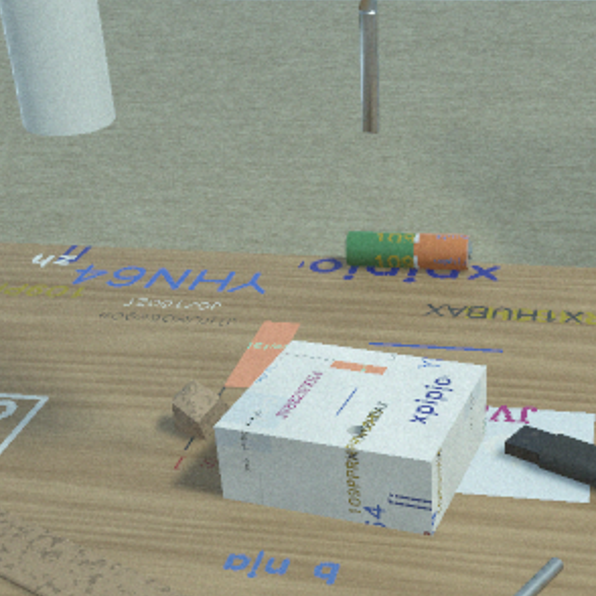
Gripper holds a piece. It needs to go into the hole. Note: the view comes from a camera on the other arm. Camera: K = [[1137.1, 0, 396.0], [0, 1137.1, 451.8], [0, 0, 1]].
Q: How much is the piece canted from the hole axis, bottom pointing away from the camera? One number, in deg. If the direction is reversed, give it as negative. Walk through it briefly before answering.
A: Bottom at (371, 131)
20 mm back along its center line: (369, 44)
If it were straight, that would be at (367, 43)
The difference has a component of 1.0 px toward the camera
At about 1.03 px/mm, that's 1.0 / 1.03 = 1.0 mm
Its top leans asin(1.0 / 20) = 3° that way, so its bottom points away from the camera
Answer: 3
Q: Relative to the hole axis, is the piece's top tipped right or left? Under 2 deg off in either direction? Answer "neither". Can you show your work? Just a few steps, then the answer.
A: Bottom at (371, 131)
20 mm back along its center line: (369, 44)
If it were straight, that would be at (367, 43)
The difference has a component of 1.6 px right
At about 4.41 px/mm, that's 1.6 / 4.41 = 0.4 mm
Its top leans asin(0.4 / 20) = 1° that way, so its bottom points left
Answer: neither
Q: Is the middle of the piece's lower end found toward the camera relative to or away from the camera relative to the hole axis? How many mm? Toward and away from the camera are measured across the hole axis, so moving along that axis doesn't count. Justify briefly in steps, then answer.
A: Bottom at (371, 131), hole at (355, 430)
Gap along the axis ≈ 82.9 mm
Pushed straight in, it lands at (383, 430)
Its miss has a component of 2.2 px toward the camera
Scale that way ≈ 1.88 px/mm
Offset = 2.2 / 1.88 = 1.2 mm
Answer: Toward, 1.2 mm
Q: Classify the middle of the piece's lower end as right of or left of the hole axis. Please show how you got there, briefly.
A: Bottom at (371, 131), hole at (355, 430)
Gap along the axis ≈ 82.9 mm
Pushed straight in, it lands at (383, 430)
Its miss has a component of 28.0 px right
Scale that way ≈ 3.63 px/mm
Offset = 28.0 / 3.63 = 7.7 mm
Answer: Right
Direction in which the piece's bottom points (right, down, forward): [0.01, 0.82, 0.58]
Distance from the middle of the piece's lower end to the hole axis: 7.8 mm
